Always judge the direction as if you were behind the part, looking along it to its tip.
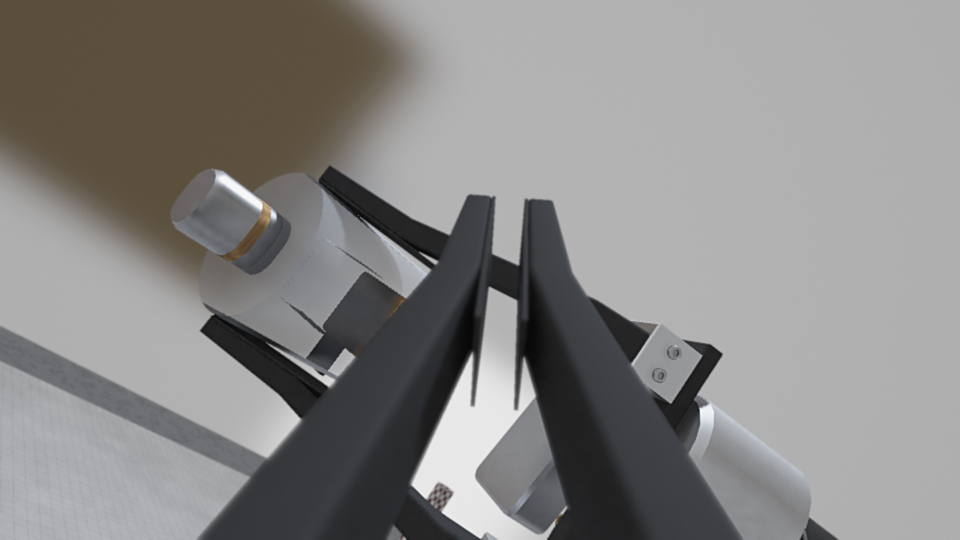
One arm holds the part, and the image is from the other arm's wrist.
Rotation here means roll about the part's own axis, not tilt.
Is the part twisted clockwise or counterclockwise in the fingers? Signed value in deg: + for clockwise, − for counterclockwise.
0
